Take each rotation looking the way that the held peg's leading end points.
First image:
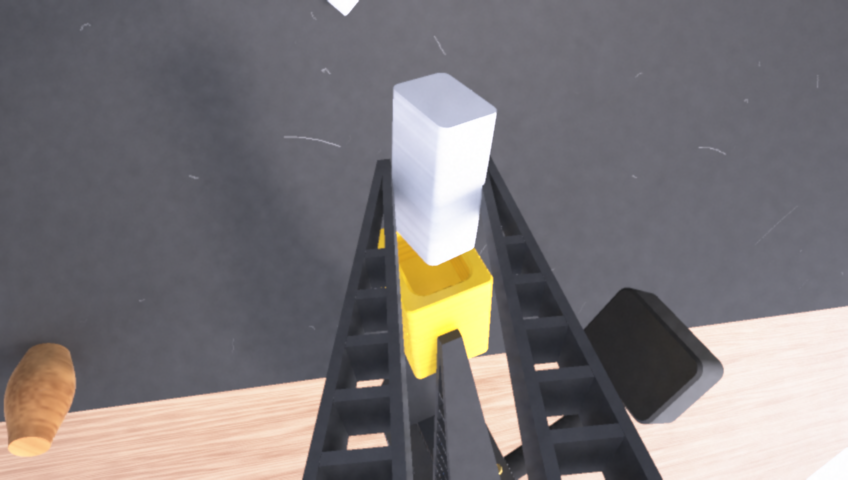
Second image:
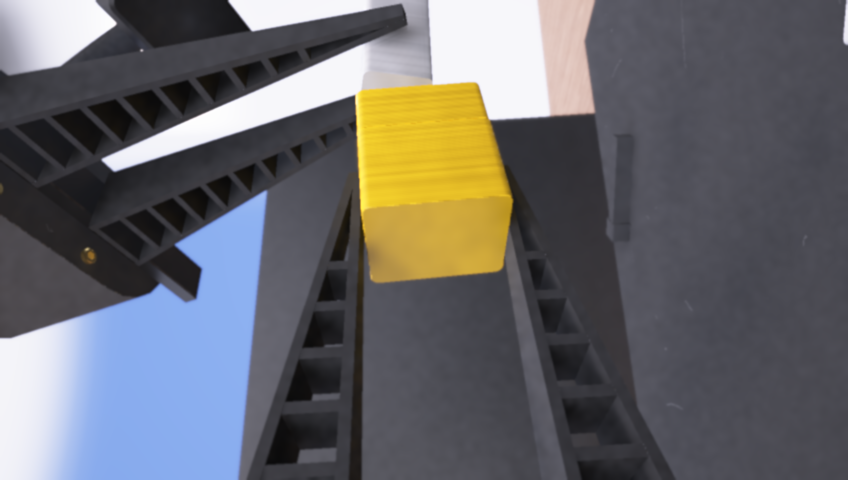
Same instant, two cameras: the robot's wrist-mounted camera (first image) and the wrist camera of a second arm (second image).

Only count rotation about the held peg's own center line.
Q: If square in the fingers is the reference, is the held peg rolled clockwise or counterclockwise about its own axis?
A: counterclockwise
